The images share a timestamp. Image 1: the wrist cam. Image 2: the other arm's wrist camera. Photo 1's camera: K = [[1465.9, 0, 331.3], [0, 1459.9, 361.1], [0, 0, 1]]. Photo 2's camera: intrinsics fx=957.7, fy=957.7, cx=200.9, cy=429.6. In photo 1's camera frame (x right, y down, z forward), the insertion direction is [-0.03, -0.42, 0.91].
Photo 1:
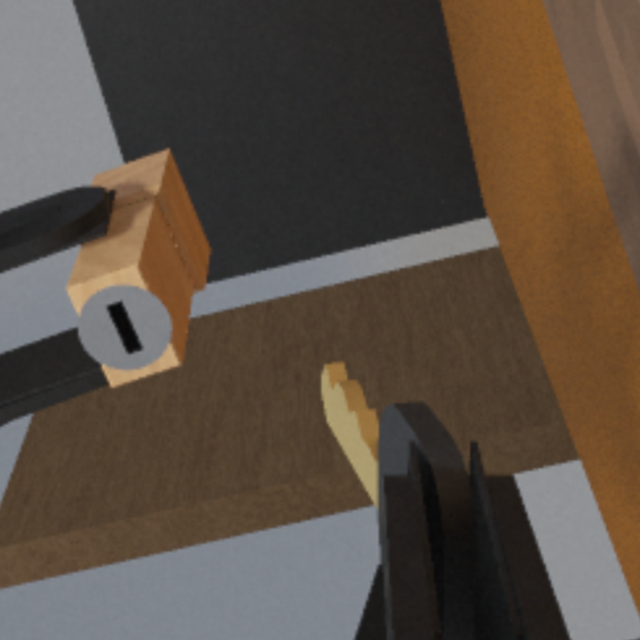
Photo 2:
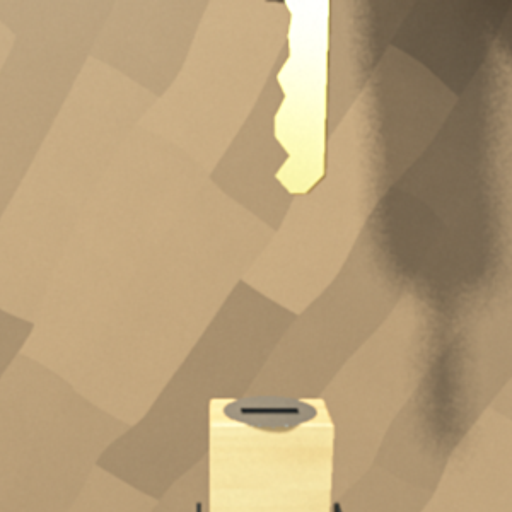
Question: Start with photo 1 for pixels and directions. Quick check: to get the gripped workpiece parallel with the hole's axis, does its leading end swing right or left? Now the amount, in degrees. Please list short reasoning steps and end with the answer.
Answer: Leading end at (330, 383)
50 mm back along its center line: (434, 552)
If it were straight, that would be at (344, 583)
The difference has a component of 86.1 px right
At about 9.3 px/mm, that's 86.1 / 9.3 = 9.3 mm
Its rear end leans asin(9.3 / 50) = 11° that way, so its leading end points left
Answer: Right, 11°
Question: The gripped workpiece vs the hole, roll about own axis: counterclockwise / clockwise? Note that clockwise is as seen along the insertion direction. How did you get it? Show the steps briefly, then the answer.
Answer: Across its leading end, its midline runs from (321, 384) to (339, 382)
Matched to the hole, that would run from (322, 386) to (338, 379)
So it's rolled about 19° clockwise
Answer: Clockwise
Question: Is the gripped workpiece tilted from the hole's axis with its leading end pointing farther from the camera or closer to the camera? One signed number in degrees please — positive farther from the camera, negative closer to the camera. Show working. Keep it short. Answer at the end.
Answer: Leading end at (330, 383)
50 mm back along its center line: (434, 552)
If it were straight, that would be at (344, 583)
The difference has a component of 32.6 px closer to the camera
At about 7.99 px/mm, that's 32.6 / 7.99 = 4.1 mm
Its rear end leans asin(4.1 / 50) = 5° that way, so its leading end points farther from the camera
Answer: 5
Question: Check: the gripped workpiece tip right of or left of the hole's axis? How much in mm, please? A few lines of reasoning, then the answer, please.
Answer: Leading end at (330, 383), hole at (124, 327)
Gap along the axis ≈ 29.6 mm
Pushed straight in, it lands at (324, 302)
Its miss has a component of 196.7 px right
Scale that way ≈ 6.41 px/mm
Offset = 196.7 / 6.41 = 30.7 mm
Answer: Right, 30.7 mm
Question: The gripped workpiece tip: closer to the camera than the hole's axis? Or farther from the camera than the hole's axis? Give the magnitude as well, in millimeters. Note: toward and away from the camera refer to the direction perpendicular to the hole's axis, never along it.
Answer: Closer, 7.5 mm
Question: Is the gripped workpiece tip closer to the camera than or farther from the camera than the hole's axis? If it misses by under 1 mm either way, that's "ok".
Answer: Closer
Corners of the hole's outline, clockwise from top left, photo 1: (105, 306), (121, 300), (143, 349), (127, 355)
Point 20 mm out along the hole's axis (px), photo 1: (111, 382)
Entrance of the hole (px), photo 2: (269, 410)
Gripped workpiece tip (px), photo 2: (299, 193)
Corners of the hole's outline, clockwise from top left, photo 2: (240, 408), (297, 408), (299, 413), (241, 413)
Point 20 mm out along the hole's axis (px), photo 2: (273, 283)
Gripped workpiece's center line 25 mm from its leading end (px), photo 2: (302, 43)
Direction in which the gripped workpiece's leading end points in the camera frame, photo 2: [-0.01, 0.99, 0.15]
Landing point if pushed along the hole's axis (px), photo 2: (294, 356)
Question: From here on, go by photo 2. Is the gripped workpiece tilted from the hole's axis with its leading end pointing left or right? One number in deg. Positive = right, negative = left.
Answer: 1
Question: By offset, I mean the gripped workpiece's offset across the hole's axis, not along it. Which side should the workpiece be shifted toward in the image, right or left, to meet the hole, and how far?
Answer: Left, 3.8 mm
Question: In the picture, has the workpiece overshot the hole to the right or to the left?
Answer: It has overshot to the right.
